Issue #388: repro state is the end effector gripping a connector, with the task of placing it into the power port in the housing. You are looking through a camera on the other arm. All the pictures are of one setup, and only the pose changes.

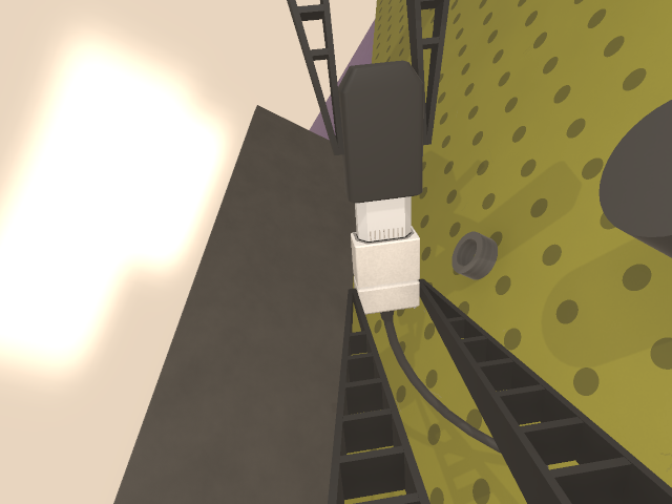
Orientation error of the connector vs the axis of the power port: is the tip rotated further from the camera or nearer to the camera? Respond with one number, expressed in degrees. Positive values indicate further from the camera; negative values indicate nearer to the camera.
0
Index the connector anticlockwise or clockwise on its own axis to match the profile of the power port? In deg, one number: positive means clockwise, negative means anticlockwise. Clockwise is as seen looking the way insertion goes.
0
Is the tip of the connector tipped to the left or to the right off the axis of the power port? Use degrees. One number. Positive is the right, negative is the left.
0
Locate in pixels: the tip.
(384, 235)
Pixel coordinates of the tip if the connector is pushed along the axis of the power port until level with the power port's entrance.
(384, 235)
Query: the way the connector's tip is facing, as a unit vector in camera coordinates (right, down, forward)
[0.08, 0.87, 0.48]

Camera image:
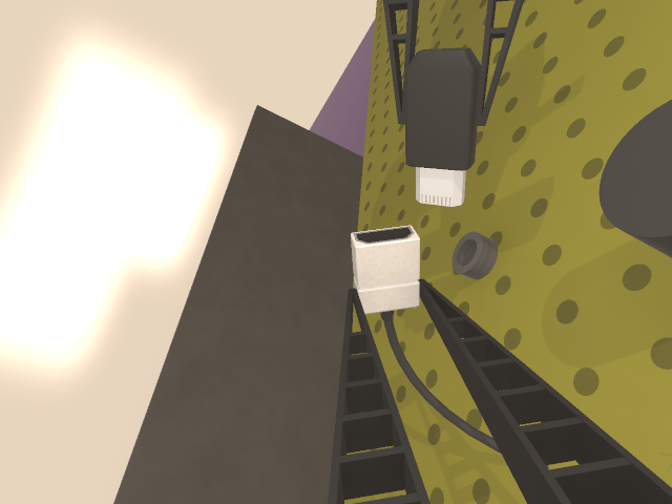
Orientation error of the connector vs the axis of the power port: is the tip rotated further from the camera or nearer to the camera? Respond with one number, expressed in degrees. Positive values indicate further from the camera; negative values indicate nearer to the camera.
0
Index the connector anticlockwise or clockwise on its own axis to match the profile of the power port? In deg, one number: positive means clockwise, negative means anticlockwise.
-36
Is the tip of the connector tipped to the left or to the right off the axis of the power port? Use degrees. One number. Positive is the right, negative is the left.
0
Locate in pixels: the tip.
(438, 201)
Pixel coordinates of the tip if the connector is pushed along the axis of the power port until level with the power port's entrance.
(438, 202)
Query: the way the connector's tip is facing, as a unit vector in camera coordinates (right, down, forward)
[0.08, 0.87, 0.48]

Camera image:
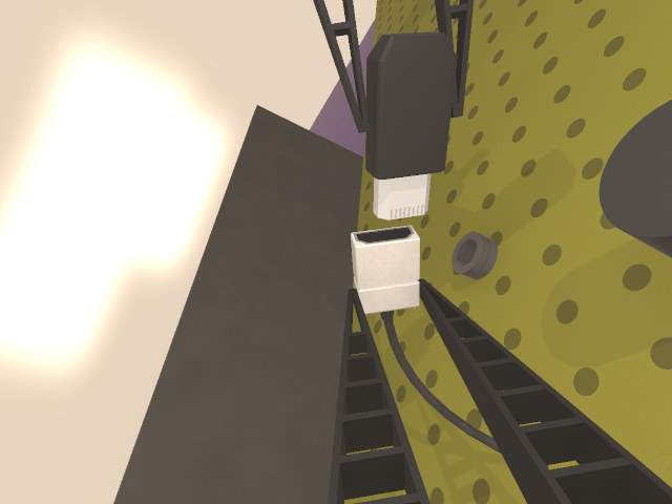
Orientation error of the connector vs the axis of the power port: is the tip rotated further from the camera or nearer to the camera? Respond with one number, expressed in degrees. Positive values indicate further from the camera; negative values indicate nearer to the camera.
1
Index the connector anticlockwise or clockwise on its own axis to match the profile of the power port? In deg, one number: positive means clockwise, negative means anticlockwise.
9
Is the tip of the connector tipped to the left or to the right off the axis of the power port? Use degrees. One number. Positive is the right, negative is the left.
-4
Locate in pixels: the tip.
(402, 213)
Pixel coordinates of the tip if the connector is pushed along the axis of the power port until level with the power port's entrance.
(402, 232)
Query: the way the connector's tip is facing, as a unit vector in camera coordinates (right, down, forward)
[0.02, 0.86, 0.51]

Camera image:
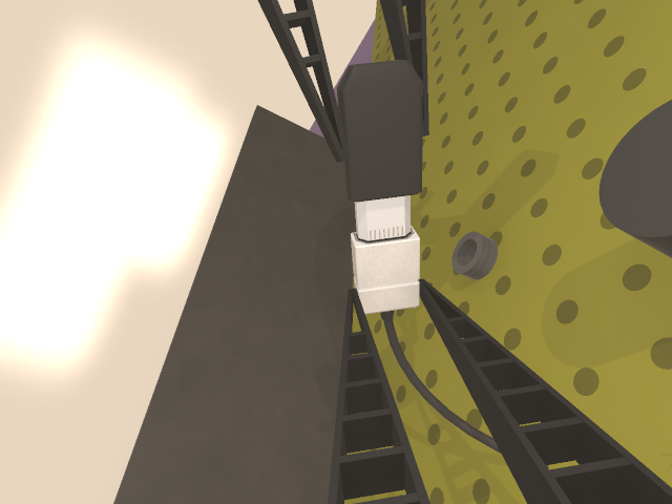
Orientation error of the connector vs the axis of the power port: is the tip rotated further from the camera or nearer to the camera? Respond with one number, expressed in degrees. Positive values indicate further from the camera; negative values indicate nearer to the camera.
-1
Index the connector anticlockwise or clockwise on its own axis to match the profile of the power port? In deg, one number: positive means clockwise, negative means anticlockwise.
0
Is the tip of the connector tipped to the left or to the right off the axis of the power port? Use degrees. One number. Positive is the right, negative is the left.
0
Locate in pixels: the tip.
(384, 234)
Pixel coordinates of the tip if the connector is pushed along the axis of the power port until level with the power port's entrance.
(384, 235)
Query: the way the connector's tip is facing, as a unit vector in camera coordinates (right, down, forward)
[0.09, 0.88, 0.47]

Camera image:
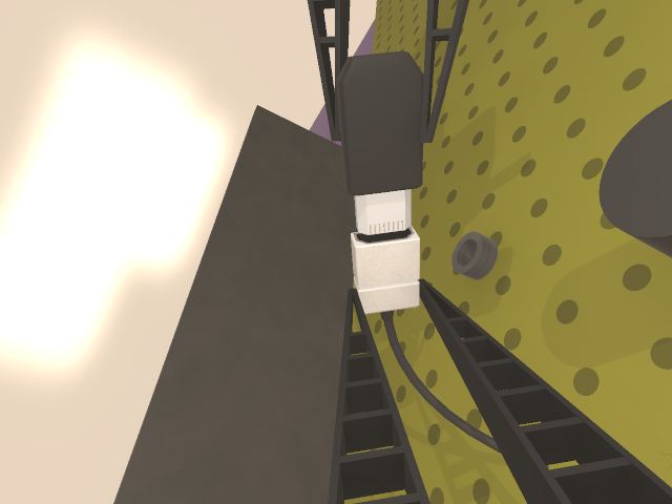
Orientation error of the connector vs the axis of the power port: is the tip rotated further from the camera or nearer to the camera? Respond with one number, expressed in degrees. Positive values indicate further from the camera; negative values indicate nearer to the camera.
0
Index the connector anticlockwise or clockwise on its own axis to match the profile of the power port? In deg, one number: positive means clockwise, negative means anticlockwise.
0
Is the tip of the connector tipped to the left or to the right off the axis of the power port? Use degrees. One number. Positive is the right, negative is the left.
0
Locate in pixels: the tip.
(384, 228)
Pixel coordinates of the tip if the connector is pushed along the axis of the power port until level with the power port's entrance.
(384, 235)
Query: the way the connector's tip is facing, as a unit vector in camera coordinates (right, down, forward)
[0.09, 0.87, 0.48]

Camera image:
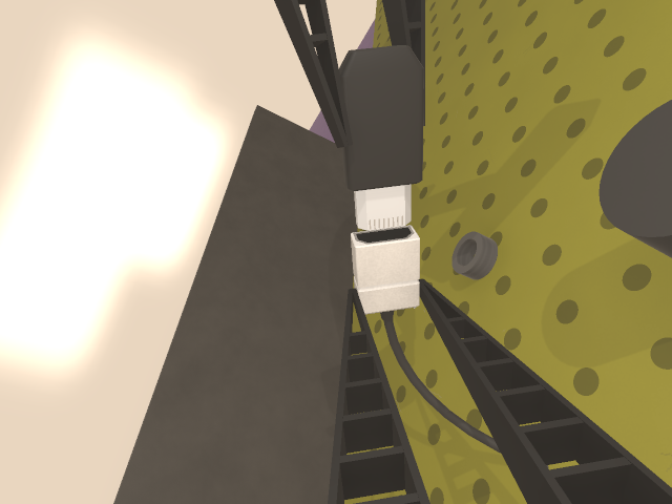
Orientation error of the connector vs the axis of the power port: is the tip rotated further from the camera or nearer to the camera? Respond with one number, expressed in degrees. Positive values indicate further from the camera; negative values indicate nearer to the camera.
0
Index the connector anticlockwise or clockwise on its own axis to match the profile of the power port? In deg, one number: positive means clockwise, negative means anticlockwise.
0
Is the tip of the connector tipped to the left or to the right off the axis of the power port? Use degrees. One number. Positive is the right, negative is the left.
0
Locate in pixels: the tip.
(384, 224)
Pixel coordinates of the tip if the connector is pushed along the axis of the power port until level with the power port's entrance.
(384, 235)
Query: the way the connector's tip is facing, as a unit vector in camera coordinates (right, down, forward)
[0.08, 0.87, 0.48]

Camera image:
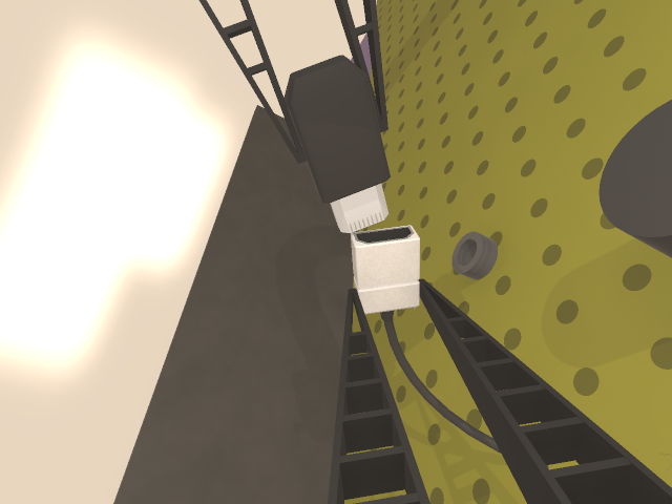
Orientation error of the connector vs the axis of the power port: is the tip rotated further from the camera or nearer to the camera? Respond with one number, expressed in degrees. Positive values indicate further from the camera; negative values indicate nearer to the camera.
9
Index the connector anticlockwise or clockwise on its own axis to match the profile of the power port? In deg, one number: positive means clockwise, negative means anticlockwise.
6
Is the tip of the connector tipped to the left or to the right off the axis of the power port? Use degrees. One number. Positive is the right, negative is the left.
11
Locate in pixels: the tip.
(364, 222)
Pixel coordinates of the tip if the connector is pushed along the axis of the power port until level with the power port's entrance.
(364, 229)
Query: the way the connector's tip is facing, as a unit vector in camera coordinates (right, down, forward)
[0.28, 0.76, 0.58]

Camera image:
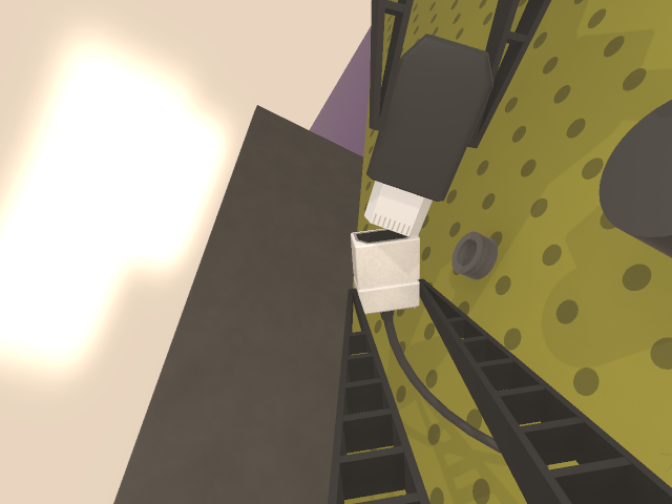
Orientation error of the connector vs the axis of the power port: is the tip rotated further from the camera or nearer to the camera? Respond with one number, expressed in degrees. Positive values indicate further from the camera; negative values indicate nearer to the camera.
6
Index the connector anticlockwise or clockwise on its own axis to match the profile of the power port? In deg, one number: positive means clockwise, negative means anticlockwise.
-23
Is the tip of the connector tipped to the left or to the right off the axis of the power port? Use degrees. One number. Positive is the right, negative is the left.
-18
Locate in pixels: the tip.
(391, 225)
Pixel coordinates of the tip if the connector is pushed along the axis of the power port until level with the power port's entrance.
(391, 246)
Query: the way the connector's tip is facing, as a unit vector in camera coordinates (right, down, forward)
[-0.22, 0.78, 0.58]
